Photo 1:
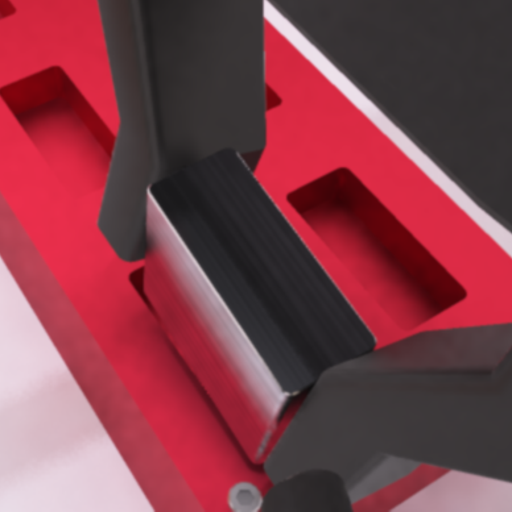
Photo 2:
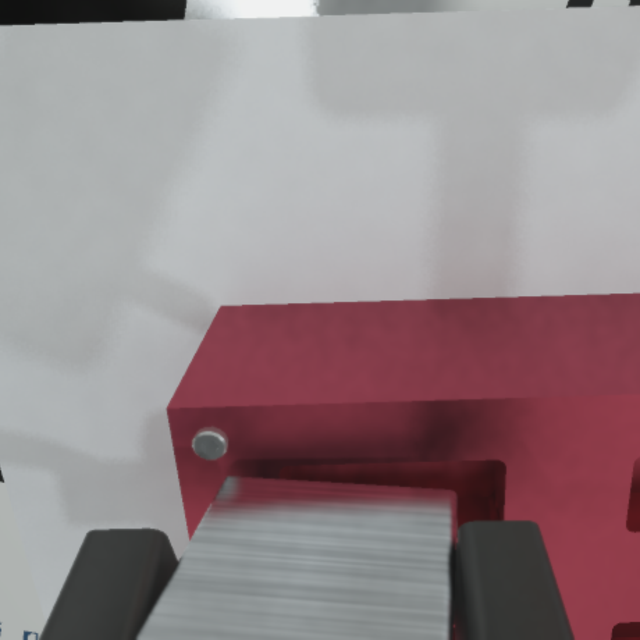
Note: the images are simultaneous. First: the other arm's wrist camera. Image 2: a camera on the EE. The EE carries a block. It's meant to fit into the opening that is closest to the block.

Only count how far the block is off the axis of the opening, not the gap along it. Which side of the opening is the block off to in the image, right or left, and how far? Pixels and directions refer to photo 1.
Right, 3.1 mm
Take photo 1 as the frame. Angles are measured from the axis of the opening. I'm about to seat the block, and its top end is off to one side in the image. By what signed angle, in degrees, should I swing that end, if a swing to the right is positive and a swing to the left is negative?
-3°
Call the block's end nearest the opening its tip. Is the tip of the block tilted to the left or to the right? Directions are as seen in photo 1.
The tip is tilted to the left.
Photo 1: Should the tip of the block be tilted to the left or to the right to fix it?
The tip should be tilted to the right.
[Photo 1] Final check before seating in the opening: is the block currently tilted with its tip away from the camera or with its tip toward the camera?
It is tilted with its tip 7° away from the camera.
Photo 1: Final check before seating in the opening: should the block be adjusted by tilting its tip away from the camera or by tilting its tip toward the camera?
It should be adjusted by tilting its tip 7° toward the camera.
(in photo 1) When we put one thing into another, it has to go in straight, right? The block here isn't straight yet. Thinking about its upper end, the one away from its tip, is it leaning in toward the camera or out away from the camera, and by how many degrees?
In toward the camera, 7 degrees.
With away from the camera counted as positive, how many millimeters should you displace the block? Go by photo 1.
7.0 mm
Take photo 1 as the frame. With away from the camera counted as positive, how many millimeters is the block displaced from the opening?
-7.0 mm
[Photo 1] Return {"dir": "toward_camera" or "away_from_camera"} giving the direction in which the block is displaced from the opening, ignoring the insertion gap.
{"dir": "toward_camera"}
